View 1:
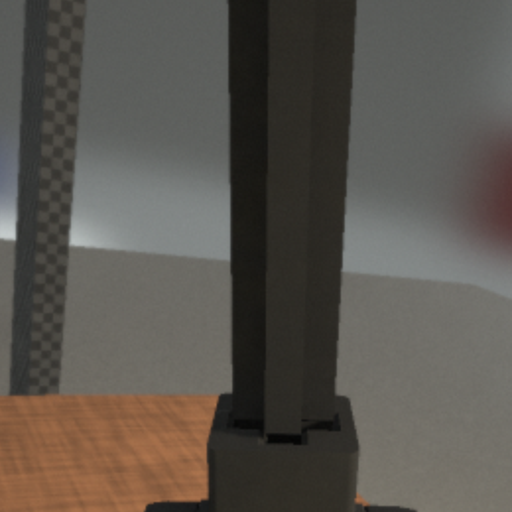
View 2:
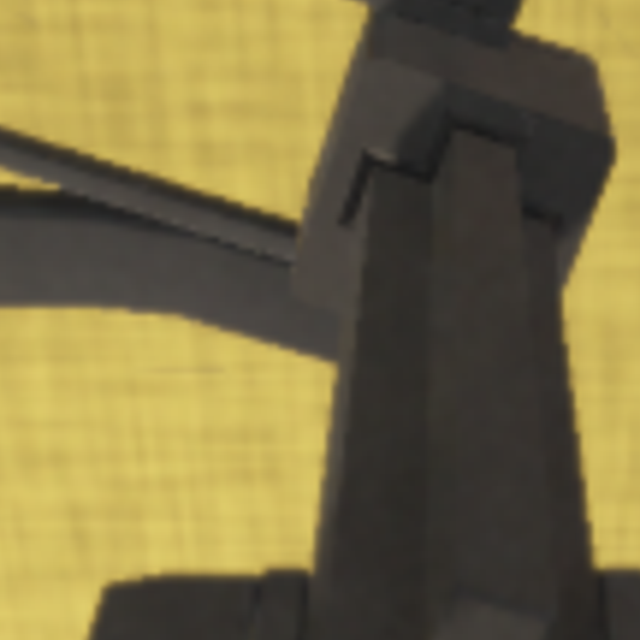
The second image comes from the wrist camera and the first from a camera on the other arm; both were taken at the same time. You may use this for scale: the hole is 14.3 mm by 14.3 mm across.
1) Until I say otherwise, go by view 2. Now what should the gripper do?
It's lined up and straight, so push it straight in.
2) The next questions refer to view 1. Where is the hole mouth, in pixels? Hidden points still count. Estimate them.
(283, 420)
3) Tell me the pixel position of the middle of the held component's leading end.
(283, 414)
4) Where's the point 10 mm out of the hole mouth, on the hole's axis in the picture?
(285, 352)
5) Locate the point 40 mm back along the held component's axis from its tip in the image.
(290, 104)
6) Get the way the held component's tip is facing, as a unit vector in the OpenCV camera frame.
[-0.02, 0.91, 0.42]
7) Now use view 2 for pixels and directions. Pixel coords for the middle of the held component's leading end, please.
(452, 222)
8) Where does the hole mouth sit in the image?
(451, 219)
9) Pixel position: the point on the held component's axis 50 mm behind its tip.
(453, 534)
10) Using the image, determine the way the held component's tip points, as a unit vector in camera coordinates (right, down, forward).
[-0.02, -0.40, 0.92]
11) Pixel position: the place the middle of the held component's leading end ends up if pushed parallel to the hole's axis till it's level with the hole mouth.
(452, 218)
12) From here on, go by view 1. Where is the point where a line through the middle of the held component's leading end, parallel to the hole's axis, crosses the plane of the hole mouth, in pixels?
(283, 419)
